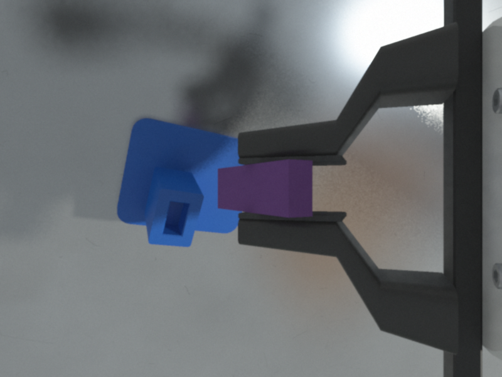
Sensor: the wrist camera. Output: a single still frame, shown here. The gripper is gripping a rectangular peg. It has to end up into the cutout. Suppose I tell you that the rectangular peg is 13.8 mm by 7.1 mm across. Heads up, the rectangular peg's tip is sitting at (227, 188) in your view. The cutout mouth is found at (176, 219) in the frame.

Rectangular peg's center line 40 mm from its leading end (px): (293, 188)
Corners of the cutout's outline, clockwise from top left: (170, 201), (189, 204), (181, 236), (162, 234)
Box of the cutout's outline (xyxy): [162, 201, 189, 236]
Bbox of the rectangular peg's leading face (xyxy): [217, 168, 236, 208]
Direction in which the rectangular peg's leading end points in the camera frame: [-0.48, 0.00, 0.88]
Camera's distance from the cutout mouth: 13.4 cm
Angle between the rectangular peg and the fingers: 43 degrees
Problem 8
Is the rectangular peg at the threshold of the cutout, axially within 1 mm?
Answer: No
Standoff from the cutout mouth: 11 mm
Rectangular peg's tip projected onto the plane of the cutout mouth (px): (219, 177)
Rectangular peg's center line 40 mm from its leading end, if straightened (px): (269, 250)
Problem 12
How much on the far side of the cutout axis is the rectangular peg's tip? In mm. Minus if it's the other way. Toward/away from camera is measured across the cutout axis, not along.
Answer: -9
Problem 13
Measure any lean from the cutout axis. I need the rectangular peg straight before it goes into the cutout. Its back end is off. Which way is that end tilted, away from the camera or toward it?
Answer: Toward the camera.
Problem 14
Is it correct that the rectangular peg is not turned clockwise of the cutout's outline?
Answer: Yes
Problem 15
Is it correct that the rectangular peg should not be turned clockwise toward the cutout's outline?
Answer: No
